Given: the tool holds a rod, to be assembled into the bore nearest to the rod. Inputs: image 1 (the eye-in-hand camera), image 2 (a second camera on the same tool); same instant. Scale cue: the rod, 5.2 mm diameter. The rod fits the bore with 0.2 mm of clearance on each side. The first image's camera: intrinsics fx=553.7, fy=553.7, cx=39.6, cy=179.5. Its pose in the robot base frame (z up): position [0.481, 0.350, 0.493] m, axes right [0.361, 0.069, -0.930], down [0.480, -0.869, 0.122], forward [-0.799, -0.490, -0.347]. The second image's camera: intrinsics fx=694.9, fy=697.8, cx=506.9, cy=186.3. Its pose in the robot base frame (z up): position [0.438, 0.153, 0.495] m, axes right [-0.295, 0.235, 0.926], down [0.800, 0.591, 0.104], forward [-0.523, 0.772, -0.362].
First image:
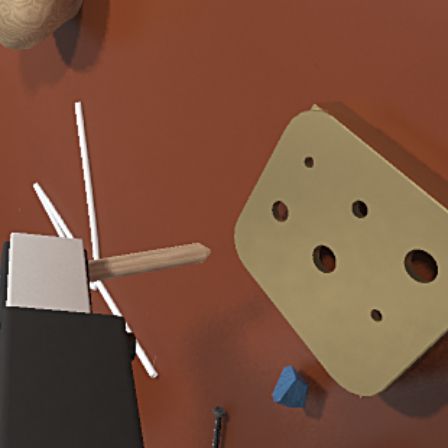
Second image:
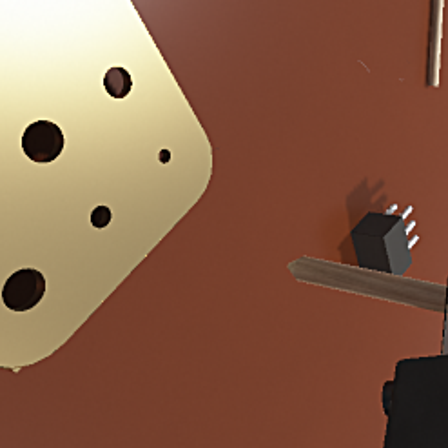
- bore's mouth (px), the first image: [359, 209]
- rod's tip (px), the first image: [208, 251]
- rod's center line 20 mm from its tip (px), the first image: [145, 262]
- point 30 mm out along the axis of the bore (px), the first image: [284, 223]
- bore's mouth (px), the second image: [101, 216]
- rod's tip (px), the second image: [289, 265]
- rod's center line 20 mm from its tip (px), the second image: [372, 283]
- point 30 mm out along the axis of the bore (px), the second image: [194, 232]
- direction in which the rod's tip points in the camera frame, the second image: [-0.93, -0.14, 0.33]
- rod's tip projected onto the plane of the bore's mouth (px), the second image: [88, 229]
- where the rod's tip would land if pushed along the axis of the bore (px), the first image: [370, 218]

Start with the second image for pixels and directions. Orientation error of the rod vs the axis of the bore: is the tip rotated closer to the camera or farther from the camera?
closer

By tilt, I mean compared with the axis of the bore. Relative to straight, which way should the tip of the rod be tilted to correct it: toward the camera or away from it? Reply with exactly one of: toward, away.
away

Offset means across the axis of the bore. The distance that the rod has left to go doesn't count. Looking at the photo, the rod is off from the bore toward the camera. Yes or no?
Yes

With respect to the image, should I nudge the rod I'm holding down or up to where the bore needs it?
up

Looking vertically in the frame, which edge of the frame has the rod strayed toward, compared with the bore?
The bottom edge

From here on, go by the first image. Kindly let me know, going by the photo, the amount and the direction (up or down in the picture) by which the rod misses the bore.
Down, 3.4 mm

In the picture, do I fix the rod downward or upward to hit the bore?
Fix it upward in the picture.
